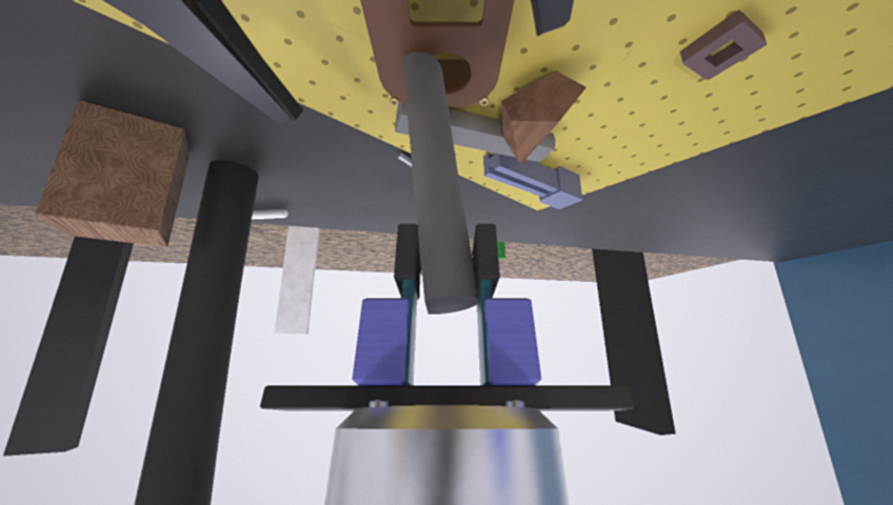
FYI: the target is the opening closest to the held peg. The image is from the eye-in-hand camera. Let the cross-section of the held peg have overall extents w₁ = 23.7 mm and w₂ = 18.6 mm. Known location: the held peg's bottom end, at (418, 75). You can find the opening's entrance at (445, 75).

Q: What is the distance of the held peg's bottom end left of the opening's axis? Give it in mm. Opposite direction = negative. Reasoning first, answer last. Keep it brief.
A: Tip at (418, 75), opening at (445, 75)
Gap along the axis ≈ 2.2 mm
Pushed straight in, it lands at (418, 71)
Its miss has a component of 27.6 px left
Scale that way ≈ 2.0 px/mm
Offset = 27.6 / 2.0 = 13.8 mm
Answer: 13.8

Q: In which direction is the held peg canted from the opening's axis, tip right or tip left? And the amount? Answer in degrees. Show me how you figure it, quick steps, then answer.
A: Tip at (418, 75)
50 mm back along its center line: (427, 154)
If it were straight, that would be at (416, 164)
The difference has a component of 11.7 px right
At about 2.27 px/mm, that's 11.7 / 2.27 = 5.2 mm
Its back end leans asin(5.2 / 50) = 6° that way, so its tip points left
Answer: left, 6 degrees

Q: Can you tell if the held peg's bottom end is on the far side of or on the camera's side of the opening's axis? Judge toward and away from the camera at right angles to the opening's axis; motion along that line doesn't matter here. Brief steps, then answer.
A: Tip at (418, 75), opening at (445, 75)
Gap along the axis ≈ 2.2 mm
Pushed straight in, it lands at (418, 71)
Its miss has a component of 2.7 px towards the camera
Scale that way ≈ 1.6 px/mm
Offset = 2.7 / 1.6 = 1.7 mm
Answer: camera's side

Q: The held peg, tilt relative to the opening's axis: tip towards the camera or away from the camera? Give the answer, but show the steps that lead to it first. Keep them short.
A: If it were straight, the held peg would be seen about 46° from end-on
It's seen about 38° from end-on
Its back end leans 46 - 38 = 8° towards the camera, so its tip points away from the camera
Answer: away

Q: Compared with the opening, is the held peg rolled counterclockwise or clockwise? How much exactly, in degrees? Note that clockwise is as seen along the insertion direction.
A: 0 degrees
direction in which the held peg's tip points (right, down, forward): [-0.12, -0.91, 0.40]
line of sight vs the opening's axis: 46 degrees
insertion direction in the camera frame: [-0.01, -0.96, 0.28]
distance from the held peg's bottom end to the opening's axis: 13.9 mm
